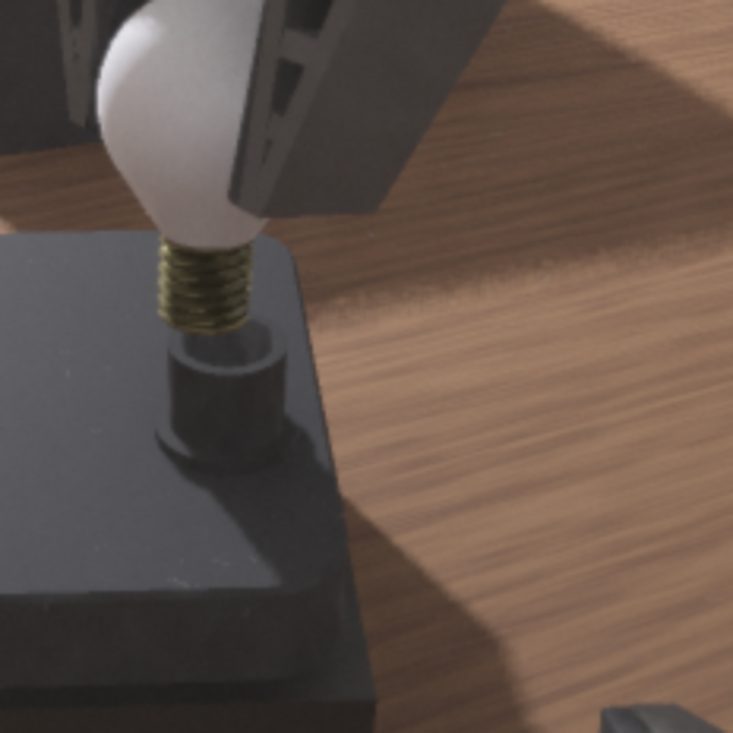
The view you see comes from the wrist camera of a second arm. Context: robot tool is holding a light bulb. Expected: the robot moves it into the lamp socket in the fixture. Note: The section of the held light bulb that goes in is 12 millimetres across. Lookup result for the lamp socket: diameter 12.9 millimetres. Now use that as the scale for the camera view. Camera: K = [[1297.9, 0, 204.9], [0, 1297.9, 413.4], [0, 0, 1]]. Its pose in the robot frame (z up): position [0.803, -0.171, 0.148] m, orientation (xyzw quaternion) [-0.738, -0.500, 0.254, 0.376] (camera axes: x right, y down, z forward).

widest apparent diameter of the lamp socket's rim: 96 px
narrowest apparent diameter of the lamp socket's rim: 52 px
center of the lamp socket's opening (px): (227, 340)
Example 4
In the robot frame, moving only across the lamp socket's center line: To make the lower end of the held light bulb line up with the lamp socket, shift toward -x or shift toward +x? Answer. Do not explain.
-x
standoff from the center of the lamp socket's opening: 6.2 mm
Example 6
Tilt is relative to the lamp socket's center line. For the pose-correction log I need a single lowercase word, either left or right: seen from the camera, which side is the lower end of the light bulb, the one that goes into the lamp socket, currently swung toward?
left
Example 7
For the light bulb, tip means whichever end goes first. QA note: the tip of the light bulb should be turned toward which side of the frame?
Right
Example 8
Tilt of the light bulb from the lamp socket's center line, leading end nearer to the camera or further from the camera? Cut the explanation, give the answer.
nearer
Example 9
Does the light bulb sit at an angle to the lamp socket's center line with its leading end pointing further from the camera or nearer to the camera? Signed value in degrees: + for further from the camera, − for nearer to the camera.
-5
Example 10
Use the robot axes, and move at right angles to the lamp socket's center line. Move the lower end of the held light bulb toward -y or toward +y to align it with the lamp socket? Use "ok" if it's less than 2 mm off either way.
+y
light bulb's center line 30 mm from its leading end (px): (215, 85)
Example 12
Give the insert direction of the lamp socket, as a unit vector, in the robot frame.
[0.00, 0.00, -1.00]
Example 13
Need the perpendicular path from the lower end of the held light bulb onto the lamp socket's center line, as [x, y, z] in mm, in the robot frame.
[-2.3, 4.4, 0.0]
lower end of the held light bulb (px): (203, 315)
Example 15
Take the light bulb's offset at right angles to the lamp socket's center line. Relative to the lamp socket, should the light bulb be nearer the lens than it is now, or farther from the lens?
Farther
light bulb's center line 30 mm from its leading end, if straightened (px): (203, 93)
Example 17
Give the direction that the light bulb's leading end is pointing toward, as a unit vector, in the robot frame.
[0.07, -0.07, -0.99]
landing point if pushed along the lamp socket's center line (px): (203, 356)
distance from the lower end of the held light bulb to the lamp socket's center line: 5.0 mm
